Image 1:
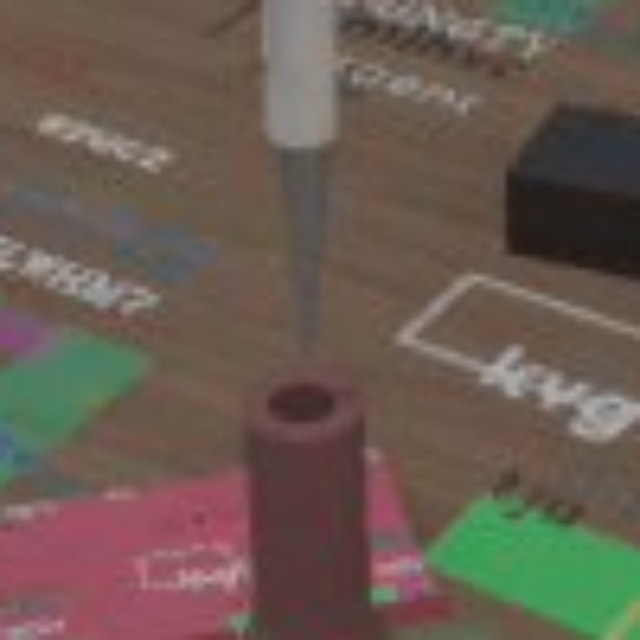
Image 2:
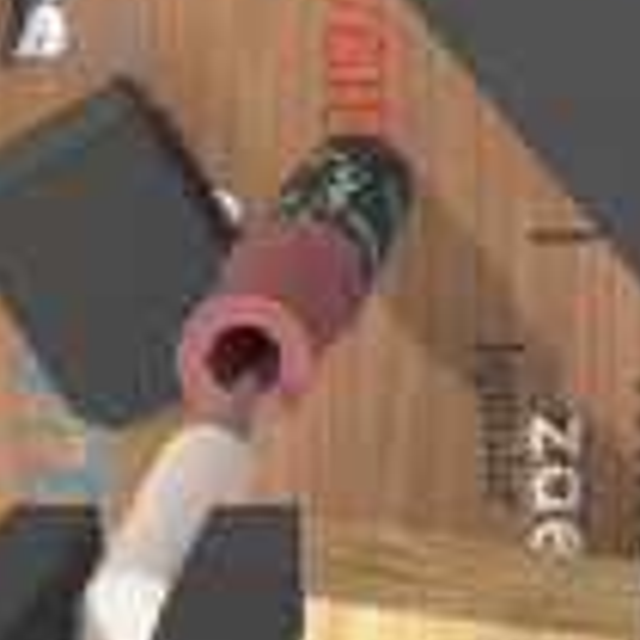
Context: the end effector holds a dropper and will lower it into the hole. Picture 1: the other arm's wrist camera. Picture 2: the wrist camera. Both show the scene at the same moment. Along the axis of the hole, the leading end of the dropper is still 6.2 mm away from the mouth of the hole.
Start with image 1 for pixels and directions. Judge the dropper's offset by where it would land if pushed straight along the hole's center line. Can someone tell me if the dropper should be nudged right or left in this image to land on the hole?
It should be nudged left.

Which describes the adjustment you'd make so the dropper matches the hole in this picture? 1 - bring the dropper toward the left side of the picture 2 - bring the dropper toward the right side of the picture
1
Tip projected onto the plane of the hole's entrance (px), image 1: (310, 396)
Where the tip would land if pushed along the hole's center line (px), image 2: (260, 362)

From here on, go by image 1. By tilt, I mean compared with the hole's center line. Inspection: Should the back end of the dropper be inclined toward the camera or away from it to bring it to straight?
The back end should be inclined 2° toward the camera.

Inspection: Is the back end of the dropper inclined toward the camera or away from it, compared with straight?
The back end is inclined 2° away from the camera.
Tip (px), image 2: (250, 377)
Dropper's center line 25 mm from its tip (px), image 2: (215, 451)
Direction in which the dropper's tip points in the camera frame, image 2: [-0.04, -0.23, 0.97]
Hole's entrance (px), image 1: (302, 403)
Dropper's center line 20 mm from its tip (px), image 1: (304, 207)
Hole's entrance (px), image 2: (244, 361)
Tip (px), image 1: (308, 353)
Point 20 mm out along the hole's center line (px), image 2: (210, 415)

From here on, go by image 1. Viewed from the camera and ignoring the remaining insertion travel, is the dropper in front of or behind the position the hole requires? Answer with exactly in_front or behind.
behind

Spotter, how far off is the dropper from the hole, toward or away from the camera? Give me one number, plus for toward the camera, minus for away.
-1.3 mm
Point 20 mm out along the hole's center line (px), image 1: (294, 262)
